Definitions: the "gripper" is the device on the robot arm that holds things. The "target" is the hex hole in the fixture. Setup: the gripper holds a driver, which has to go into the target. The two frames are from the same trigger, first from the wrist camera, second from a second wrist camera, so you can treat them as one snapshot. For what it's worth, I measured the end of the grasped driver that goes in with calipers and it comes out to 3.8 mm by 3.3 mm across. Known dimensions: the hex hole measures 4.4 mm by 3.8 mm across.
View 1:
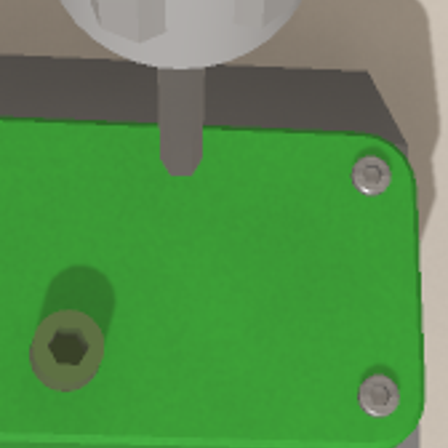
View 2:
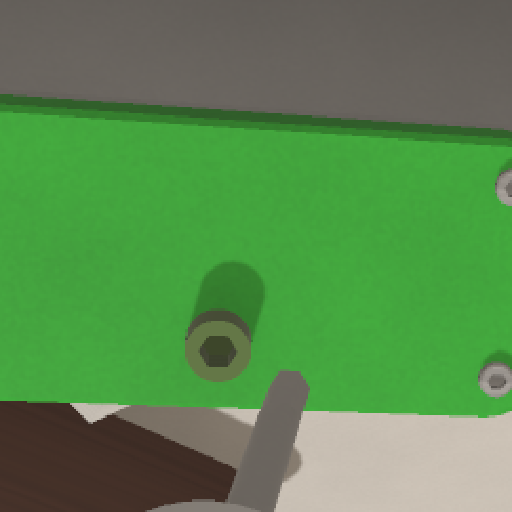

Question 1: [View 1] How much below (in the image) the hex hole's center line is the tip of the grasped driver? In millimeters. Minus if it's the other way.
-9.1
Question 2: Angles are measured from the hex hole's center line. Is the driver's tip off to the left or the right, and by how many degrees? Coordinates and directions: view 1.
The right, 7.2°
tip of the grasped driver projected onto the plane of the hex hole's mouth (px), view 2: (282, 279)
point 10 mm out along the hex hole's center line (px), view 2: (216, 379)
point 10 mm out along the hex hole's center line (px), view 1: (76, 324)
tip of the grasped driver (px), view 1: (181, 159)
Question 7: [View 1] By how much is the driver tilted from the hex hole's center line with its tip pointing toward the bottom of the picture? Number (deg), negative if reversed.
+0.2
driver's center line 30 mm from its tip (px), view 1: (181, 47)
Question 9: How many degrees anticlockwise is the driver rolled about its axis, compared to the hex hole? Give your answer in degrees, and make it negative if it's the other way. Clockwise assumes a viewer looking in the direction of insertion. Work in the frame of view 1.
+0.3
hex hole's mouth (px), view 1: (68, 346)
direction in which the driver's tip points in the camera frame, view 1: [0.00, 0.44, 0.90]
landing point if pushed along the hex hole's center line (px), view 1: (136, 261)
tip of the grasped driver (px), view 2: (289, 386)
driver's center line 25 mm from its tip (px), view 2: (258, 483)
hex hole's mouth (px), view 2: (218, 351)
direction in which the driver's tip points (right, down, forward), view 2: [-0.06, -0.34, 0.94]
